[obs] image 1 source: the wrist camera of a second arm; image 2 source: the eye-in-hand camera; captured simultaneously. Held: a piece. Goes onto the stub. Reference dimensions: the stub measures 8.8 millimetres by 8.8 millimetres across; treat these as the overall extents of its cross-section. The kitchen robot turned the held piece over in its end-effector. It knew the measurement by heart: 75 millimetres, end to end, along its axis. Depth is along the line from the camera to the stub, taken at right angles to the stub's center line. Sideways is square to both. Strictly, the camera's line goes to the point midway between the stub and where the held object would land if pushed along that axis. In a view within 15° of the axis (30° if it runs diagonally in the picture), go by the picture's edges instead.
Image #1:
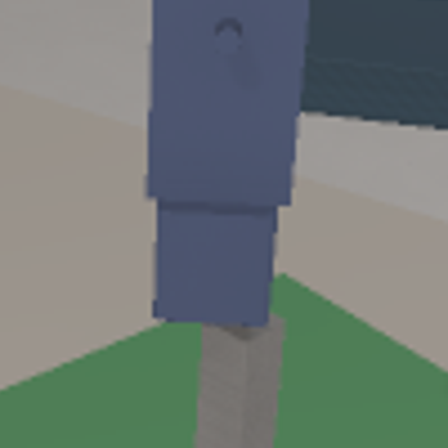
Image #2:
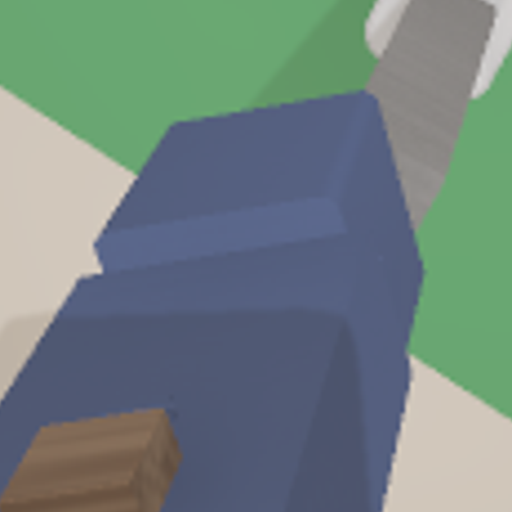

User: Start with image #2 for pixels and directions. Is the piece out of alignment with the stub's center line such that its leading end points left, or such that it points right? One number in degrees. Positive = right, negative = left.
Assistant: -2
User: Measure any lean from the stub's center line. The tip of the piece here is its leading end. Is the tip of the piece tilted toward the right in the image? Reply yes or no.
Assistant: no
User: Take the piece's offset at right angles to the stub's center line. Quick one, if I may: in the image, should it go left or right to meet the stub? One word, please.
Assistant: right
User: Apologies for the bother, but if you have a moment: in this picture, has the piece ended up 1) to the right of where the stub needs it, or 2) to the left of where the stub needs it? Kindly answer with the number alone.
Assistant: 2
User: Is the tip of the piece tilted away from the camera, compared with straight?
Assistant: No
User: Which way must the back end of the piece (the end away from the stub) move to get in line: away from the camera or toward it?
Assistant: Toward it
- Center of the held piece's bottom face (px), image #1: (212, 291)
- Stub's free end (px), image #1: (244, 319)
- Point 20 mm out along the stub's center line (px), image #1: (253, 198)
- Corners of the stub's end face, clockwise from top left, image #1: (201, 318), (241, 297), (286, 320), (246, 342)
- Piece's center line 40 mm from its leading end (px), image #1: (227, 45)
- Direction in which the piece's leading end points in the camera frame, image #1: [0.01, 0.79, 0.61]
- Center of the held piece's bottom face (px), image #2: (299, 204)
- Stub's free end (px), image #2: (372, 195)
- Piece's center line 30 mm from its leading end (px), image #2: (211, 418)
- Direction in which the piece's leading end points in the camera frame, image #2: [0.00, -0.51, 0.86]
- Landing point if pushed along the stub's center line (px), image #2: (307, 188)
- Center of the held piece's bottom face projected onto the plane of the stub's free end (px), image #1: (210, 312)
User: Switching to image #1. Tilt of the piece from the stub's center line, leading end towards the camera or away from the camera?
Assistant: Away
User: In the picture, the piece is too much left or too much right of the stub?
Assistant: Too much left
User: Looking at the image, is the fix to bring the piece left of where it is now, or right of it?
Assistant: The fix is to bring it right.
